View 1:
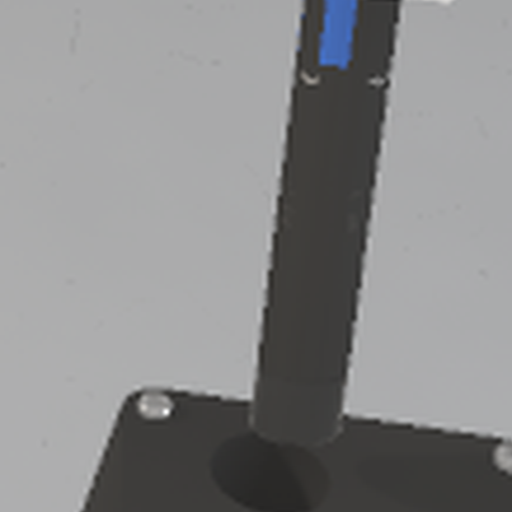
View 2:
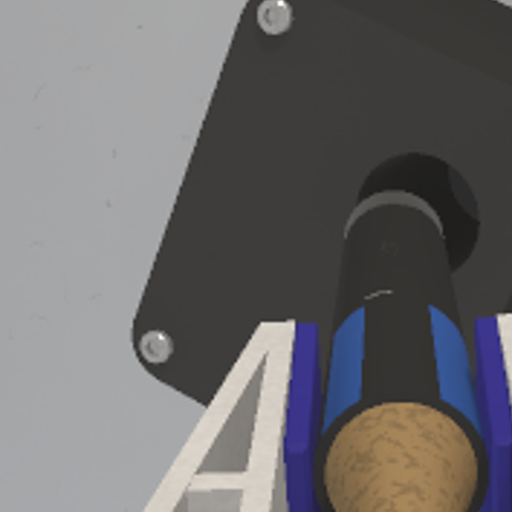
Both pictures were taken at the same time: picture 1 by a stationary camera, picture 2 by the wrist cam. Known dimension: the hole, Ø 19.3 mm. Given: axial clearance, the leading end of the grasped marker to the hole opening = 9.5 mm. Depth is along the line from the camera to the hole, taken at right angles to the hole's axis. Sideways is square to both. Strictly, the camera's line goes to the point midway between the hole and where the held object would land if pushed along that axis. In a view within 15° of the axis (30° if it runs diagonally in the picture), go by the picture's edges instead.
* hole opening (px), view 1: (270, 474)
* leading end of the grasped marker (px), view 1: (293, 431)
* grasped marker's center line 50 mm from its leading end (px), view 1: (334, 132)
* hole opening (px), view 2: (416, 218)
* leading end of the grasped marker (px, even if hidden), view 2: (393, 237)
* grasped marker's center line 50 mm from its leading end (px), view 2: (396, 331)
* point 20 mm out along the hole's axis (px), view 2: (364, 245)
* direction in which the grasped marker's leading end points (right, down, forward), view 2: [-0.03, -0.20, 0.98]
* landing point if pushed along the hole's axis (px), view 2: (417, 224)
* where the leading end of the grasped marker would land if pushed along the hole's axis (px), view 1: (275, 473)
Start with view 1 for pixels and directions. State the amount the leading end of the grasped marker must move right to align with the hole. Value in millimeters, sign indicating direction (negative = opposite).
-0.8
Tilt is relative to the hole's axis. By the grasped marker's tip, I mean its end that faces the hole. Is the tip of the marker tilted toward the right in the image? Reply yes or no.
yes
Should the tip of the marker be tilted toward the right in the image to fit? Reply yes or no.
no
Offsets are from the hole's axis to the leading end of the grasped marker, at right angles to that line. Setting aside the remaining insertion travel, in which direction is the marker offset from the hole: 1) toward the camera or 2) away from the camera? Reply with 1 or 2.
2
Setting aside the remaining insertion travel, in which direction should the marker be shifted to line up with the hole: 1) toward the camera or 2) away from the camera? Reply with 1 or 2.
1
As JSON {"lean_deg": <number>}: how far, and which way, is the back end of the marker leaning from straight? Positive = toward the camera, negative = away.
{"lean_deg": -17}
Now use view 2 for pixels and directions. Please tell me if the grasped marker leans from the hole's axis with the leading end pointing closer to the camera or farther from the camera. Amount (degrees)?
farther, 19°
